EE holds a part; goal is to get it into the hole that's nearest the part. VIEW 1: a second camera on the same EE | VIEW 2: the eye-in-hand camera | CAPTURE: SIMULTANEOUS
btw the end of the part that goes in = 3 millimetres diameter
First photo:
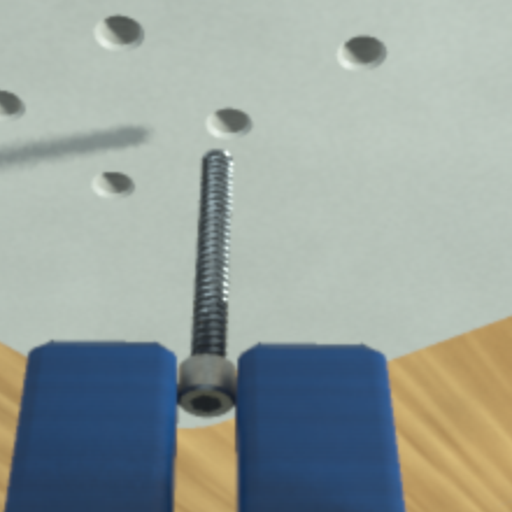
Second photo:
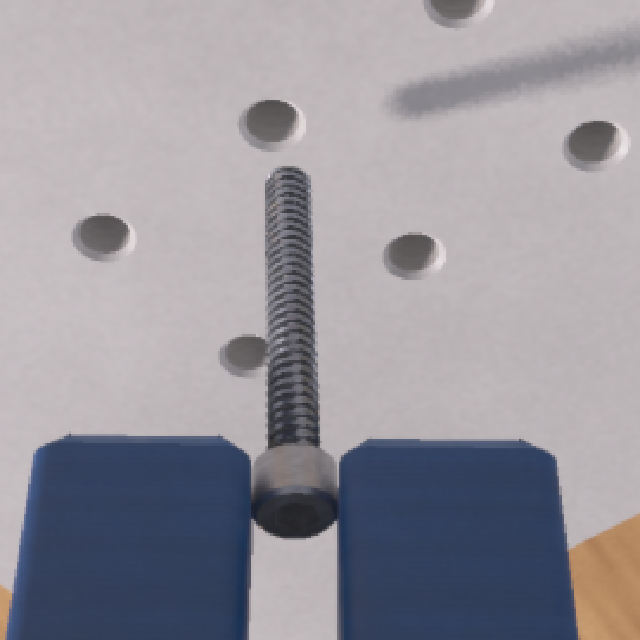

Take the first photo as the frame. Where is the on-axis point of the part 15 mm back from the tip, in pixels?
(211, 288)

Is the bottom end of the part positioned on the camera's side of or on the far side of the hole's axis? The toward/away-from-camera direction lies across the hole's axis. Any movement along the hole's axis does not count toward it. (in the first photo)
camera's side

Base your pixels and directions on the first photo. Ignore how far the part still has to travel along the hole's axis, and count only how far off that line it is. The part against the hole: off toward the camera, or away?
toward the camera

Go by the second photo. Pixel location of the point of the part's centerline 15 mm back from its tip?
(291, 358)

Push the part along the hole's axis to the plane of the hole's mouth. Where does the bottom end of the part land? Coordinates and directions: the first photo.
(218, 119)

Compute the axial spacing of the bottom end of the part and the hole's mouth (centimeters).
0.49

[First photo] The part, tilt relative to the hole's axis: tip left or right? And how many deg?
1 deg right

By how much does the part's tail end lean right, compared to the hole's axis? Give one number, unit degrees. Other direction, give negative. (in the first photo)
-1

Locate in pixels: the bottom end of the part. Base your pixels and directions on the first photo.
(217, 158)

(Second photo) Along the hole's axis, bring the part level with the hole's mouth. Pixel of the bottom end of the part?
(287, 133)

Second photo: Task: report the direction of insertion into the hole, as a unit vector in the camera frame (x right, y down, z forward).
[-0.01, -0.60, 0.80]

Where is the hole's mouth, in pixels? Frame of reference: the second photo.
(272, 125)

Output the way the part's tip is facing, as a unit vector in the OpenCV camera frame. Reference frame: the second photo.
[-0.02, -0.64, 0.77]

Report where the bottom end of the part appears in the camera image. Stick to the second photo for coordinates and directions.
(287, 180)

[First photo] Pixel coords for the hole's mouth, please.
(229, 124)

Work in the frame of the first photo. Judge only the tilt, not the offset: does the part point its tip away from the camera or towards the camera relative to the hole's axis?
away

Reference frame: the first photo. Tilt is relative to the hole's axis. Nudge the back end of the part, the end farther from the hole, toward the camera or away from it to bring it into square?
Away from it

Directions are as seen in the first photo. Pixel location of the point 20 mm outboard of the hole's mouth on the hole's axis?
(225, 300)

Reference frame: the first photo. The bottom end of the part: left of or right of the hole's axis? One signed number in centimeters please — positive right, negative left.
-0.10

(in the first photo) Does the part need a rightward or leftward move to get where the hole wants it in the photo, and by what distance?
Rightward, 1.0 mm

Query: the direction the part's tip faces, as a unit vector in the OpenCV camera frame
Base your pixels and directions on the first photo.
[0.04, -0.70, 0.71]
